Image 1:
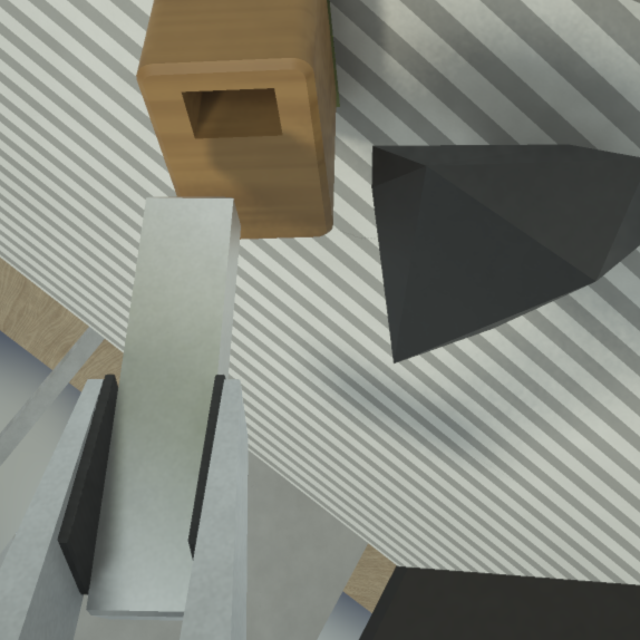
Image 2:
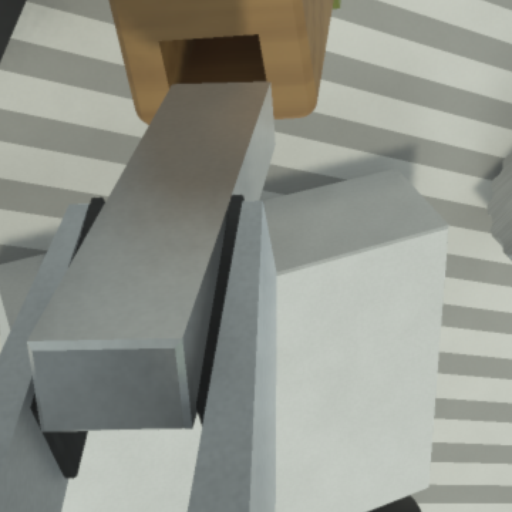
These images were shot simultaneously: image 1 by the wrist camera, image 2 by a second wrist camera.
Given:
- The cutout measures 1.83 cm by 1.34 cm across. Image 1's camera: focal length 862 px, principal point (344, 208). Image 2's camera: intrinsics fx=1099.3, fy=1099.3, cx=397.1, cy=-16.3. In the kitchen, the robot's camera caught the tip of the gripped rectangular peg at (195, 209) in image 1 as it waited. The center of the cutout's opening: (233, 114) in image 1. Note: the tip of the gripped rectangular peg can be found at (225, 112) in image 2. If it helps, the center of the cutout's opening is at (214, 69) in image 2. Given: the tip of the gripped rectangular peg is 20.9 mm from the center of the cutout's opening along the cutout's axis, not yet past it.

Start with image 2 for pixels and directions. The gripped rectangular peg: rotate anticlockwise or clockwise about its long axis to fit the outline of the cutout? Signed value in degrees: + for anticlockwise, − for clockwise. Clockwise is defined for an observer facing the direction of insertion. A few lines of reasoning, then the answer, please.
Across its tip, its midline runs from (180, 114) to (269, 111)
Matched to the cutout, that would run from (180, 116) to (269, 109)
So it's rolled about 3° clockwise
Final answer: +3
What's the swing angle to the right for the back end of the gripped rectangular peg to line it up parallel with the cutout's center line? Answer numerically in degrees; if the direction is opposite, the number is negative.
+3
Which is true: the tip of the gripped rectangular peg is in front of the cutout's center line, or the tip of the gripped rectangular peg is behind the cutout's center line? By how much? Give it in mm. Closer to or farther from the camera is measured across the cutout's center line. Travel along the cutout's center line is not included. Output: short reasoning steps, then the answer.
Image 2: tip at (225, 112), cutout at (214, 69)
Image 1: tip at (195, 209), cutout at (233, 114)
Let g be the gap along the axis, d the offset away from image 2's camera, and s the offset to the right in image 2
s ≈ 3.9 mm
In image 2 it looks 6.3 mm out along the axis: 0.55 g + 0.84 d - 0.01 s = 6.3
In image 1 it looks 18.8 mm out along the axis: 0.72 g - 0.69 d - 0.11 s = 18.8
Solving: g = 20.9 mm, d = -6.1 mm
Final answer: 6.1 mm in front
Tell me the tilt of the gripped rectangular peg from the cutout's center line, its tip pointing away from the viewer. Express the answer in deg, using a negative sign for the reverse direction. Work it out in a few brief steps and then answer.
If it were straight, the gripped rectangular peg would be seen about 35° from end-on
It's seen about 26° from end-on
Its back end leans 35 - 26 = 9° toward the viewer, so its tip points away from the viewer
Final answer: +9
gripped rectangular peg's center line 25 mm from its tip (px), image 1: (181, 334)
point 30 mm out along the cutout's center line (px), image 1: (218, 234)
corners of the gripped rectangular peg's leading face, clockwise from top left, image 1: (151, 196), (230, 197), (237, 221), (161, 221)
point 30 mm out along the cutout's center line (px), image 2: (182, 168)
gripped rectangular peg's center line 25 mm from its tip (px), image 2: (195, 184)
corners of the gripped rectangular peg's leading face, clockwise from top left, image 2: (177, 86), (267, 84), (271, 139), (183, 141)
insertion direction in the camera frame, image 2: [0.02, -0.46, 0.89]
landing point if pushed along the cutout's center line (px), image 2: (243, 48)
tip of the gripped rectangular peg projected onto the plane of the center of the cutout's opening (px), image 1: (207, 129)
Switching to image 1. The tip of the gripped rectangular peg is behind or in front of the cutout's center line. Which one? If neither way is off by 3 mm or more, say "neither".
behind
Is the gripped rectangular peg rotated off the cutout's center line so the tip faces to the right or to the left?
left
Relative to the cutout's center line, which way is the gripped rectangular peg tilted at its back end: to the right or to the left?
right
